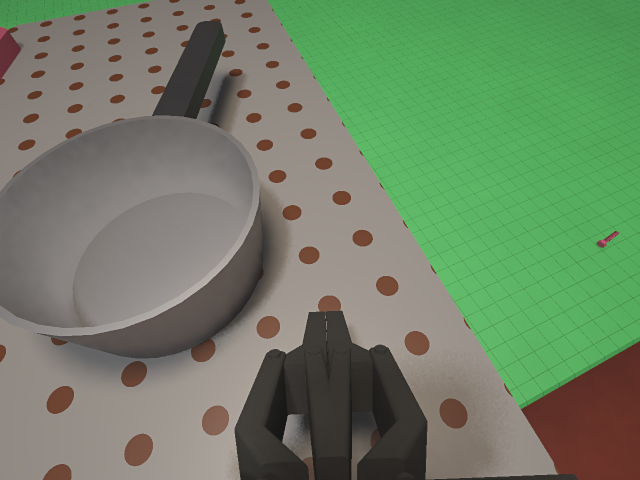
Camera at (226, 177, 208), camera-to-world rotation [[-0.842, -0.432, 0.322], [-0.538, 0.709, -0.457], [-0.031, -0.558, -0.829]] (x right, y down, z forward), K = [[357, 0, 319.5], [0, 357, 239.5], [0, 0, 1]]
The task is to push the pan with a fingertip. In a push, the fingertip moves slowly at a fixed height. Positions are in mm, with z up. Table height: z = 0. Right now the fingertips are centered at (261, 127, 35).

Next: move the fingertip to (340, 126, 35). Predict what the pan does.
It slides along with almost no turn.

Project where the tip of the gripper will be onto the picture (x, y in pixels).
(210, 259)

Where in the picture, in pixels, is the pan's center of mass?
(158, 232)

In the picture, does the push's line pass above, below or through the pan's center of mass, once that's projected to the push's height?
Through it

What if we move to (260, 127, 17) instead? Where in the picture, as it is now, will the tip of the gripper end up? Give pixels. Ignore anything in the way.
(328, 344)
